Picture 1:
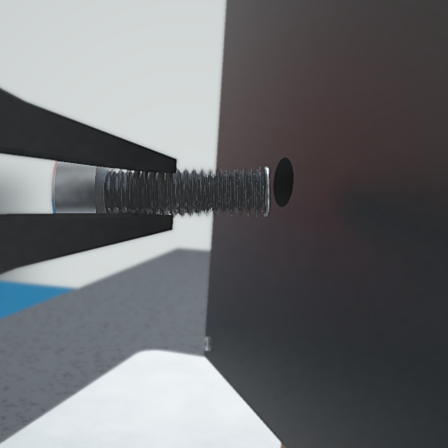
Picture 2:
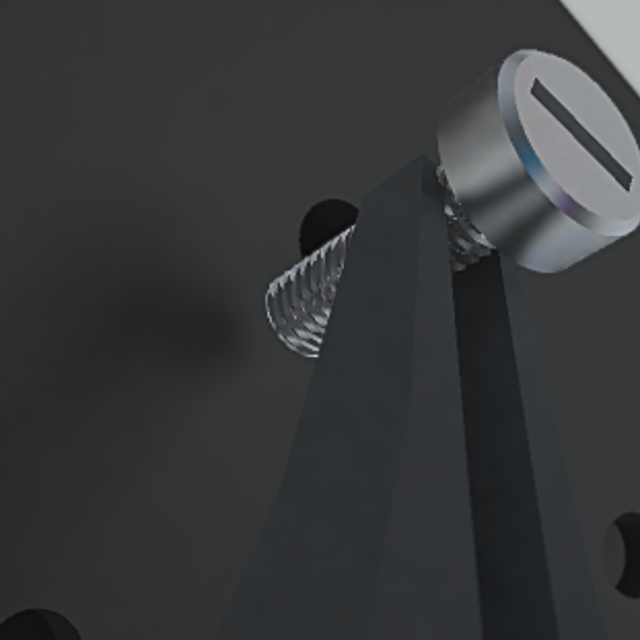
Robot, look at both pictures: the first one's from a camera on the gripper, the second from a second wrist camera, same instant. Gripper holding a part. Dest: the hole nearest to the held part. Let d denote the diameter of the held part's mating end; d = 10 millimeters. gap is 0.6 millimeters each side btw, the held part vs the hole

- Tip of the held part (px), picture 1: (269,191)
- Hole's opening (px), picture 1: (283,182)
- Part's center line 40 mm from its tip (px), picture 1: (66,194)
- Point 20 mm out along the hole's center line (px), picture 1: (196,176)
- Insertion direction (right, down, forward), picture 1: [0.97, 0.06, 0.23]
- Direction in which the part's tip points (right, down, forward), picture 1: [1.00, -0.01, -0.10]
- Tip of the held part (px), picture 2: (298,317)
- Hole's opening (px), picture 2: (338,244)
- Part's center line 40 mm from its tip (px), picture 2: (581,136)
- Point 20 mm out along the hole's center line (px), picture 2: (443,213)
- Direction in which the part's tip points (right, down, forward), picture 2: [-0.61, 0.44, 0.66]
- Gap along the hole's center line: 10 mm
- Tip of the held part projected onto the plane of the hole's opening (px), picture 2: (252,328)
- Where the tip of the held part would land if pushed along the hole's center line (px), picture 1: (315,194)

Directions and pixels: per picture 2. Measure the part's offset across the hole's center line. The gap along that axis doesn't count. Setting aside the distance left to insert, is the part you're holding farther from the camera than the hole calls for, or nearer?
Nearer

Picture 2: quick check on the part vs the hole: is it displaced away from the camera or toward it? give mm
toward the camera, 15 mm

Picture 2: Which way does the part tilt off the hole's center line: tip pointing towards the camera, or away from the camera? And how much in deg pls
Towards, 13°

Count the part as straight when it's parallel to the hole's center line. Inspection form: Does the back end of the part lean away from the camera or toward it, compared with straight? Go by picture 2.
The back end leans 13° away from the camera.

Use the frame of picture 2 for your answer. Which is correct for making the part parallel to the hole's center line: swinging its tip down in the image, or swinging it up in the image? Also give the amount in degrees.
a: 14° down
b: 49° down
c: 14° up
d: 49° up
c

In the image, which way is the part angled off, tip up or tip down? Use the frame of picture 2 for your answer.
Tip down
